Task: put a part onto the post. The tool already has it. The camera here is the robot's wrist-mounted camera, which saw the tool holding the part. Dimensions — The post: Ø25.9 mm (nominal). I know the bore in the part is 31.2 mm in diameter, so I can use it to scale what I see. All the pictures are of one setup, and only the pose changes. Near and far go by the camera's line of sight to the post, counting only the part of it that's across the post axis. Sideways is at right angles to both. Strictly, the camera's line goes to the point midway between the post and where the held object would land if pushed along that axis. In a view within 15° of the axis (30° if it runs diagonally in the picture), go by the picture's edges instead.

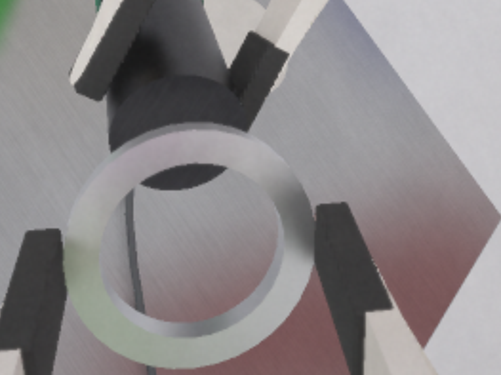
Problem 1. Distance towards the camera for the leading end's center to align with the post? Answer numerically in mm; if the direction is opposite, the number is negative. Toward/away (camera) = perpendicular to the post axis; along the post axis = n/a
12

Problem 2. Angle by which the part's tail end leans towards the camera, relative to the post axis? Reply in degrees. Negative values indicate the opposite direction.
17

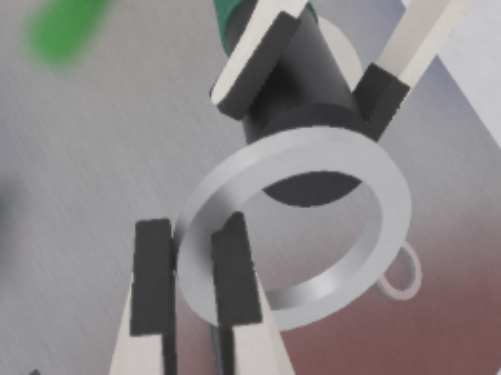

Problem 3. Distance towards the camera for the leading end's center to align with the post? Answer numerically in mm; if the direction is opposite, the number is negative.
-3

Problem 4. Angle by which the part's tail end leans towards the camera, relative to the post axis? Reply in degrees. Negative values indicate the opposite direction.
-6

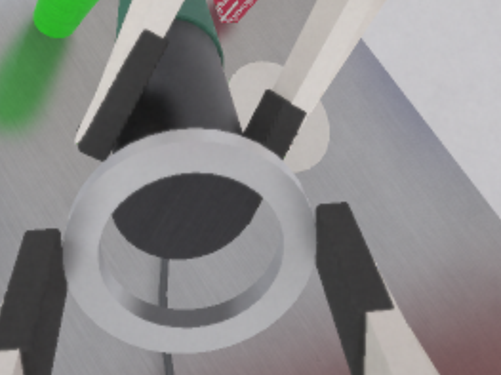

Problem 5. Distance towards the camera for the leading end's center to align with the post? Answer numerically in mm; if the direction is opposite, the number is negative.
7

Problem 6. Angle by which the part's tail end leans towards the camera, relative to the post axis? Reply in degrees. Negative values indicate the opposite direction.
0

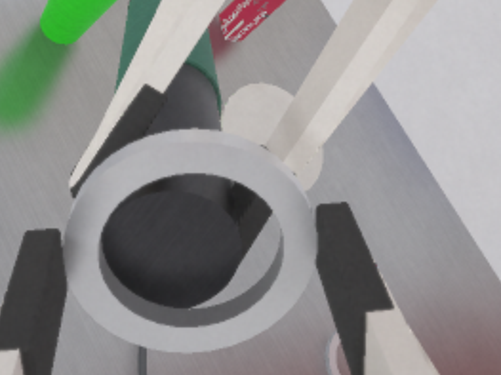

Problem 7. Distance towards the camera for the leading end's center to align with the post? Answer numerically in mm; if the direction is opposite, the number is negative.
-5

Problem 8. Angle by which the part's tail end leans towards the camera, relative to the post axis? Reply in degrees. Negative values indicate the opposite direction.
0

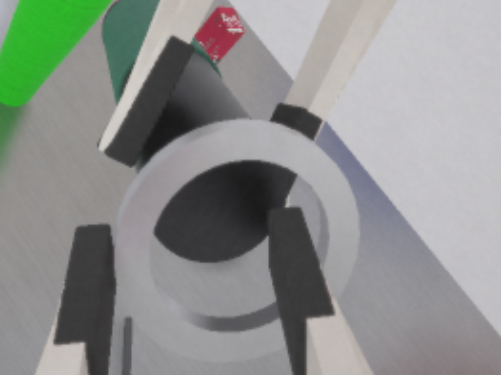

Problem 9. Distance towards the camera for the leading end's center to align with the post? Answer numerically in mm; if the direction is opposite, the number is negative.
7

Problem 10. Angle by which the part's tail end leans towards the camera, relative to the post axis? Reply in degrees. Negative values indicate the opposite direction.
2

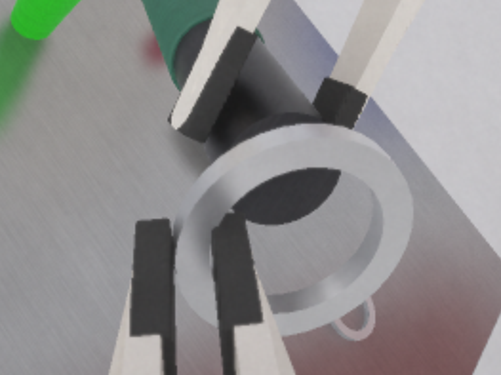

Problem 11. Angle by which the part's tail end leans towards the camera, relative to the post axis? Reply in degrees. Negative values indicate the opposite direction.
-4

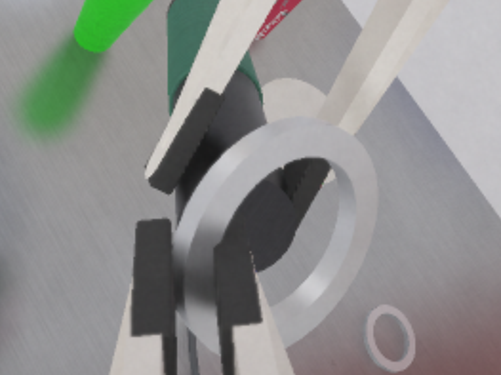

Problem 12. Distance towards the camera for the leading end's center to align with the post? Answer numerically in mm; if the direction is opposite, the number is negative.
-14

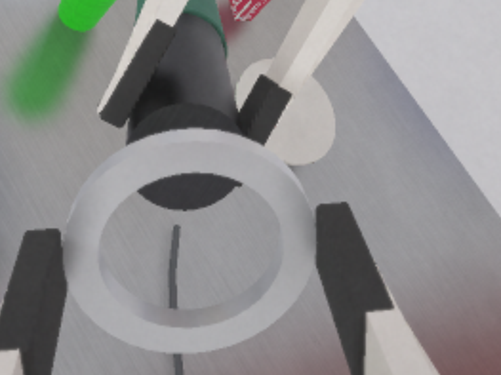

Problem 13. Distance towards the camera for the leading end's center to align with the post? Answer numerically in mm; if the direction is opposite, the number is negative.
0

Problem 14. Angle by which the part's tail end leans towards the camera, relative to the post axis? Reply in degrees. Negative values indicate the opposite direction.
0
